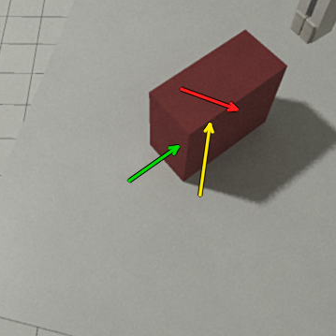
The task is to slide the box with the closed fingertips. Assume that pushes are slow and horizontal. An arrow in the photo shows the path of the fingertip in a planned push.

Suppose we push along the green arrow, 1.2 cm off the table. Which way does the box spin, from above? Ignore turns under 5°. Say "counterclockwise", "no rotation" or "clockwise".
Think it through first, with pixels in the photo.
The push goes from (129, 180) to (177, 146).
In the photo, it goes mostly right.
The center of mass is at (213, 108). Projected to the push's height, it's at (210, 124).
The push's line passes through the center of mass.
Pushing right, through the center of mass, slides it with almost no turn.
Answer: no rotation
